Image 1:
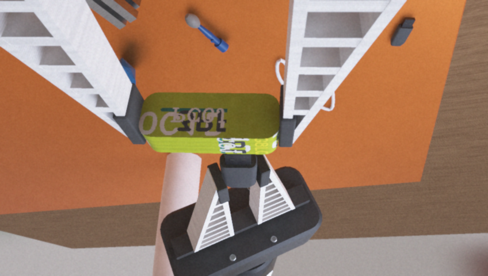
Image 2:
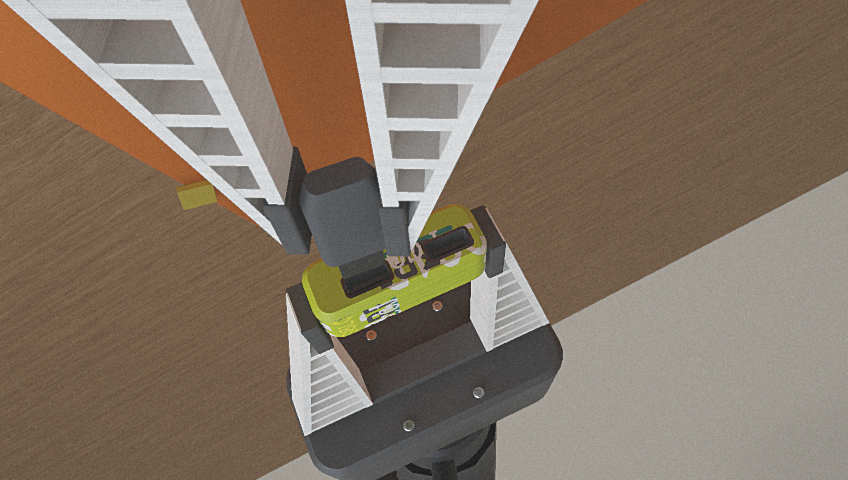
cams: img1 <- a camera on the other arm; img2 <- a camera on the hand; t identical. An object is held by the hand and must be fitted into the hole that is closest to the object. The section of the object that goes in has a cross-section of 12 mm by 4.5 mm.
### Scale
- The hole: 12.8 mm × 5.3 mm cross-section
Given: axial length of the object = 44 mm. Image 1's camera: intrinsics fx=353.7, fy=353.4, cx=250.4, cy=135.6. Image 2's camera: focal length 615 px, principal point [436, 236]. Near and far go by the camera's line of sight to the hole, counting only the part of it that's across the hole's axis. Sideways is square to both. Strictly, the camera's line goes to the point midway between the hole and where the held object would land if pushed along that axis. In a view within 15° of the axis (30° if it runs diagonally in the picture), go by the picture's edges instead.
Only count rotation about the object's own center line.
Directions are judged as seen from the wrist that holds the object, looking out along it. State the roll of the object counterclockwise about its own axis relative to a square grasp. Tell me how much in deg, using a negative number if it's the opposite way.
24
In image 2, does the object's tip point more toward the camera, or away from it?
Away
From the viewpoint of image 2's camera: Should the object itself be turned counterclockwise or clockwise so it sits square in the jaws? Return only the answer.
Clockwise
